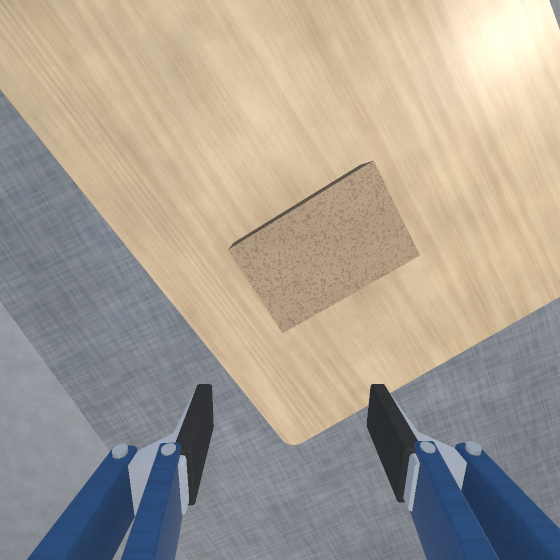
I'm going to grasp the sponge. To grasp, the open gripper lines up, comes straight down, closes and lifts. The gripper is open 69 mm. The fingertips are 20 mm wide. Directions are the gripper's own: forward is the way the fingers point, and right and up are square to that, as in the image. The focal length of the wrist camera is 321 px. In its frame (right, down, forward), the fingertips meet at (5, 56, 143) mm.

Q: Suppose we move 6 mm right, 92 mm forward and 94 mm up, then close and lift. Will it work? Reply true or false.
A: false
